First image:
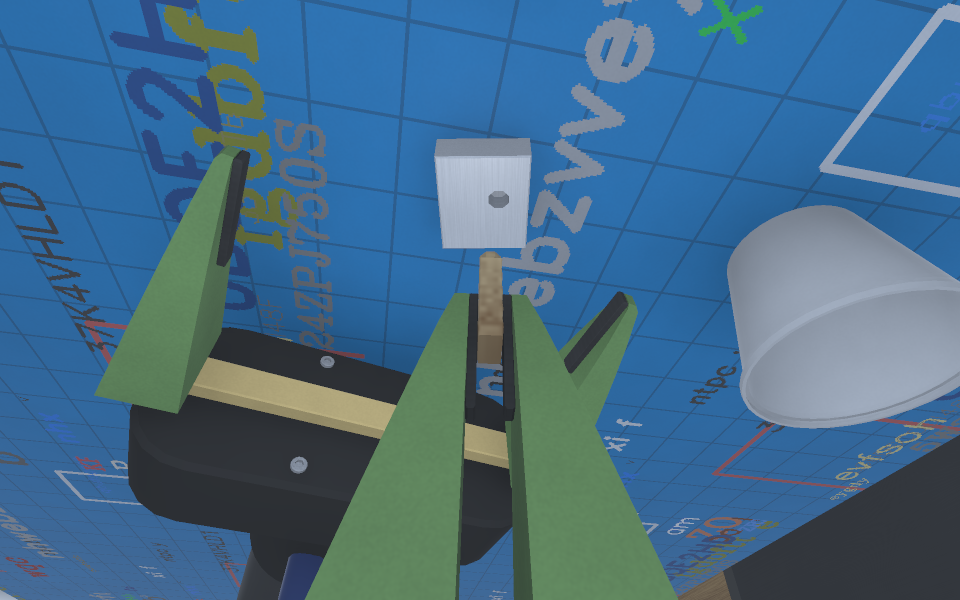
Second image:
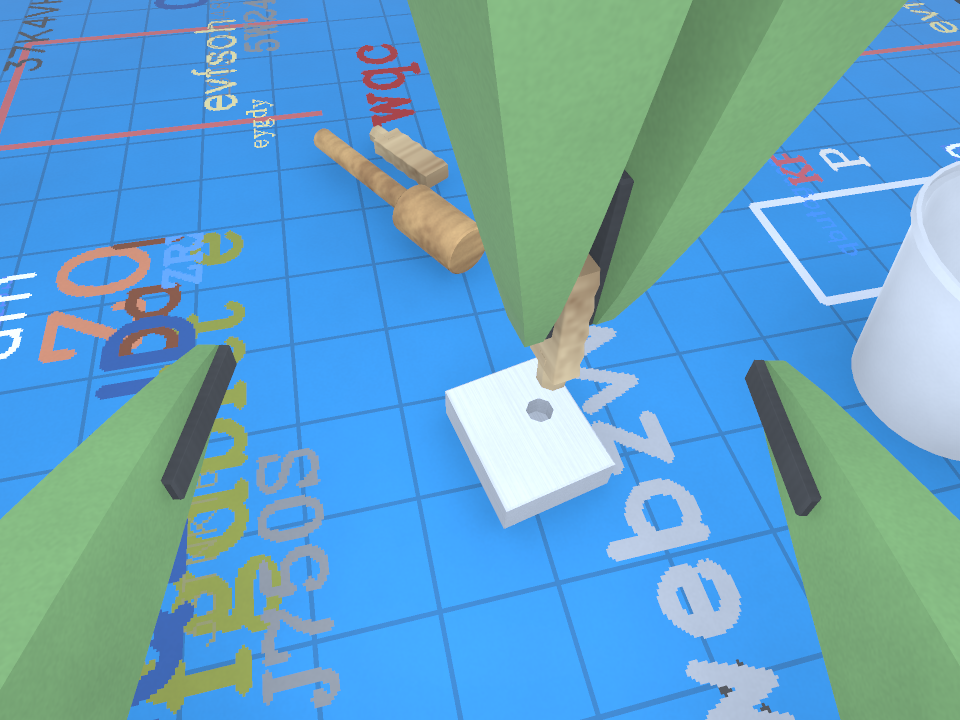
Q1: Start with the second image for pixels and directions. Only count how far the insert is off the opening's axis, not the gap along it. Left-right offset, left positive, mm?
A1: -1.1 mm
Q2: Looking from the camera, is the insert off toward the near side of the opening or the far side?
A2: Near side
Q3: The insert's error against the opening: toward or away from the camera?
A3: Toward
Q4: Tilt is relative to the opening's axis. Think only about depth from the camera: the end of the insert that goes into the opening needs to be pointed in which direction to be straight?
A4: Away from the camera
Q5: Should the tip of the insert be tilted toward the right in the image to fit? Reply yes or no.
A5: no
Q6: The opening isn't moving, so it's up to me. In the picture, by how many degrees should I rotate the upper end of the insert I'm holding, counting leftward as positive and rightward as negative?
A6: -2°
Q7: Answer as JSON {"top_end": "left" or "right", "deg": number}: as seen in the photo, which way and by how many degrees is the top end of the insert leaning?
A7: {"top_end": "left", "deg": 2}
